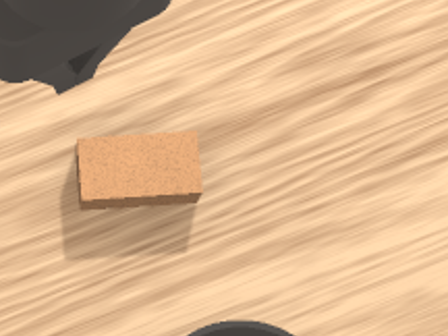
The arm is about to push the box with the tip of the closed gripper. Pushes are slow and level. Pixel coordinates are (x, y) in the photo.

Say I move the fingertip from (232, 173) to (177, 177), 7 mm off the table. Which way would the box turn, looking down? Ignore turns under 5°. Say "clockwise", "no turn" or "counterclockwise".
no turn
